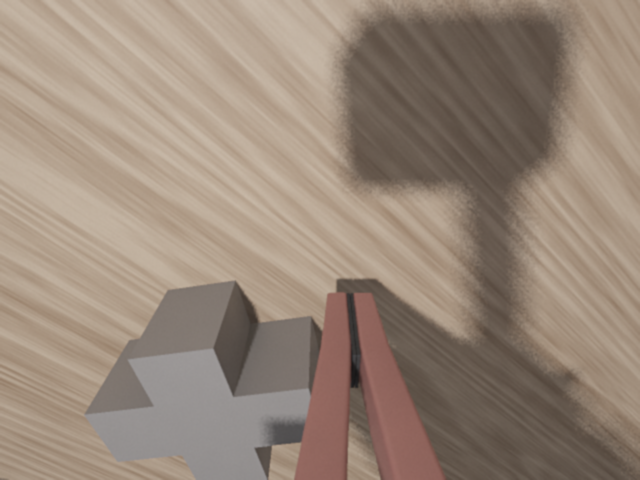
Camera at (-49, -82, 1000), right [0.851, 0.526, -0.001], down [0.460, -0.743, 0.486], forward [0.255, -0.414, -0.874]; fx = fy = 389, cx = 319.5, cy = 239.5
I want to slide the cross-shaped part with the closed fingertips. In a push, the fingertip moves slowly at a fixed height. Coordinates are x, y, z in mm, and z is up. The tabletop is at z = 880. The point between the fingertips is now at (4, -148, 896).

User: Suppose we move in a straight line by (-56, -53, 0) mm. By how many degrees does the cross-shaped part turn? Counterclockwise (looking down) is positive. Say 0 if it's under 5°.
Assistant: 48
